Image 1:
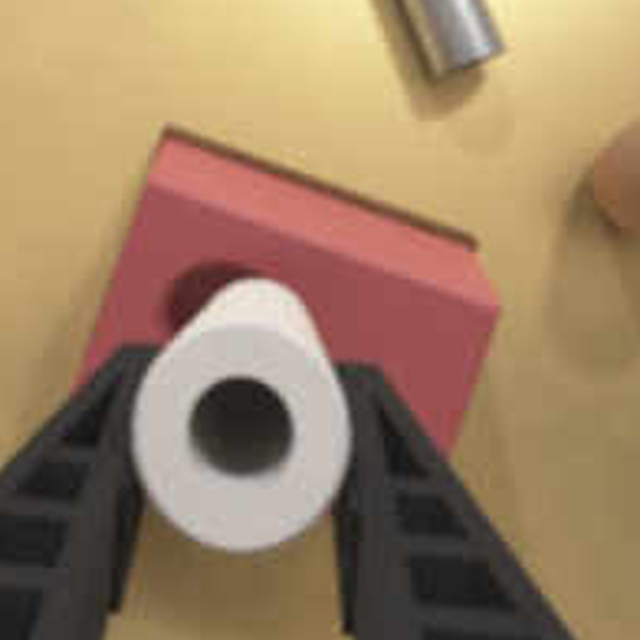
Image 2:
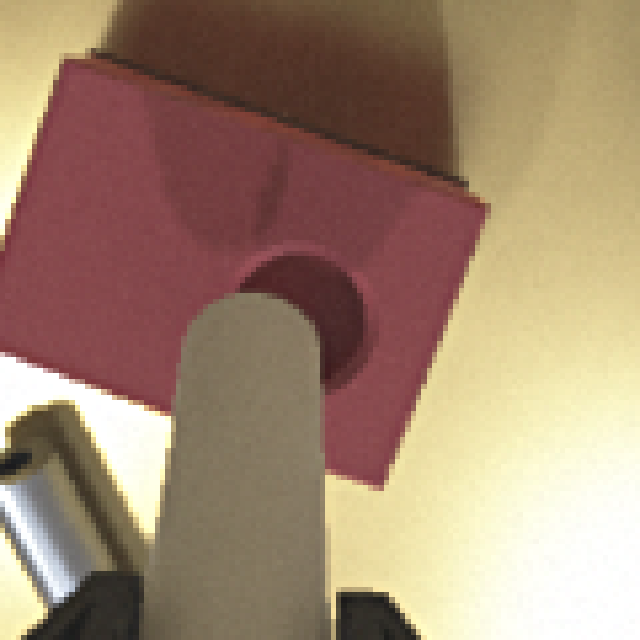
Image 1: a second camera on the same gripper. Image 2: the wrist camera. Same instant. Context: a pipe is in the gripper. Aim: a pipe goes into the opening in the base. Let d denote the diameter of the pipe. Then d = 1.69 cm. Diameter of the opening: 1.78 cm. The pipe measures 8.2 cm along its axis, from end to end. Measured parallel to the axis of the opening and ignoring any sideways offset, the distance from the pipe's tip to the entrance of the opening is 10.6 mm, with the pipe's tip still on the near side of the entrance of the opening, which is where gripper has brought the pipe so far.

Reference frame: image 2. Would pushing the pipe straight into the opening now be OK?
No. Swing the pipe's back end 16 degrees up in the image, pivoting on its tip. Shift the pipe 6 mm right and 2 mm up in the image. Then push it straight in.
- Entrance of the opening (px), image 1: (220, 327)
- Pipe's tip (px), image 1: (256, 340)
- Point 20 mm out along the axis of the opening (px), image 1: (212, 380)
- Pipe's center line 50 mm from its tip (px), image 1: (249, 382)
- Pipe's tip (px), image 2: (251, 354)
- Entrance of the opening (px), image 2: (298, 322)
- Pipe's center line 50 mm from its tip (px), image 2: (236, 609)
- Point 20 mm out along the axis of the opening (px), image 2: (300, 353)
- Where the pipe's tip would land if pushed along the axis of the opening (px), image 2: (252, 338)
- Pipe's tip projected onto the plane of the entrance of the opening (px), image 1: (257, 314)

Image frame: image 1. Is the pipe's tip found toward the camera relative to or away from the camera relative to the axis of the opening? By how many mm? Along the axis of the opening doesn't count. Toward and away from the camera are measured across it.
Toward, 3 mm
